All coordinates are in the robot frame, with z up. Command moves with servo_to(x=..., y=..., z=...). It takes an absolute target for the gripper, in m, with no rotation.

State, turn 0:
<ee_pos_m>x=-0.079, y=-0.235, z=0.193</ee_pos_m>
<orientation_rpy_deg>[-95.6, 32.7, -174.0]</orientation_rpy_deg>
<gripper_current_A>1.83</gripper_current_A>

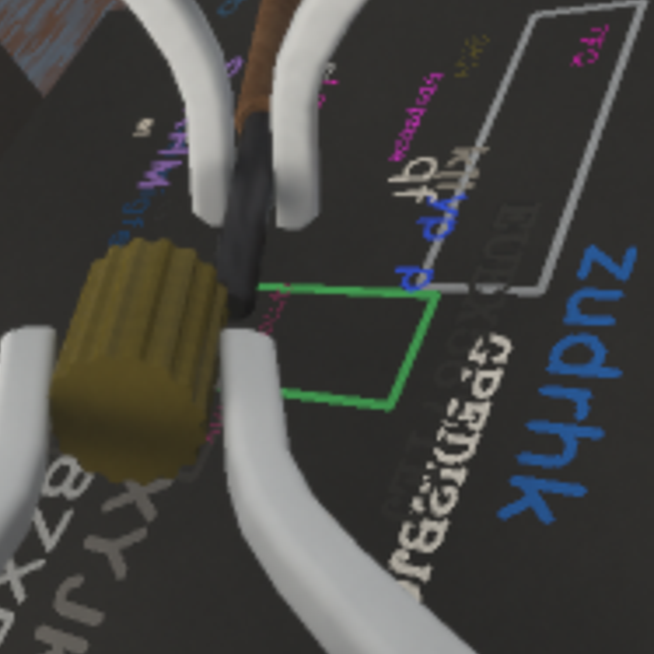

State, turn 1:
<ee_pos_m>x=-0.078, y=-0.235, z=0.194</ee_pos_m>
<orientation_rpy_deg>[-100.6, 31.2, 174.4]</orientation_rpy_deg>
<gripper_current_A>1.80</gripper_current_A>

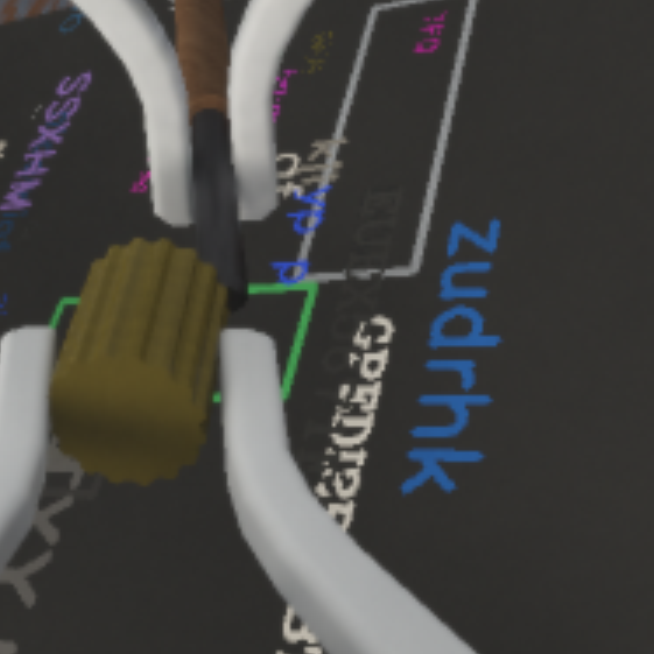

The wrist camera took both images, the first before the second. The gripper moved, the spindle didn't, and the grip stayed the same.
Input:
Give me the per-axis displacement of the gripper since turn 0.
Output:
x=0.001, y=0.000, z=0.001
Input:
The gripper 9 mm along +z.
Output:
servo_to(x=-0.078, y=-0.235, z=0.203)
